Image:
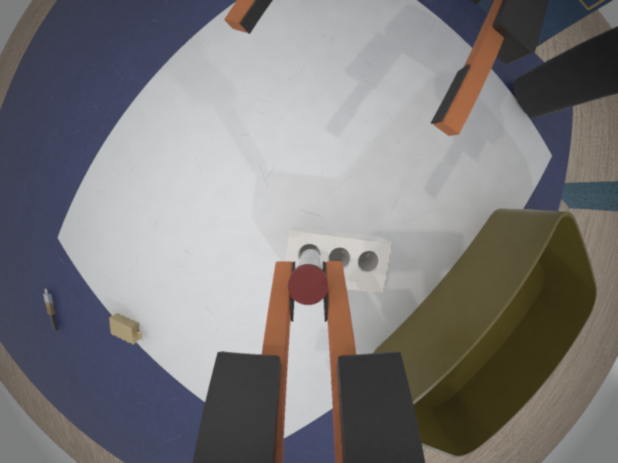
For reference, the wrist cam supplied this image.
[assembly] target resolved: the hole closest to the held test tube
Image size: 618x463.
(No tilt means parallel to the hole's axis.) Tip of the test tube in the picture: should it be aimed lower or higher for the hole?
higher
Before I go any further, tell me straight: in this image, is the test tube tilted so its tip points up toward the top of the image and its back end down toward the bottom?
No
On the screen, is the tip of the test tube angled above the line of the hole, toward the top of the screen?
No
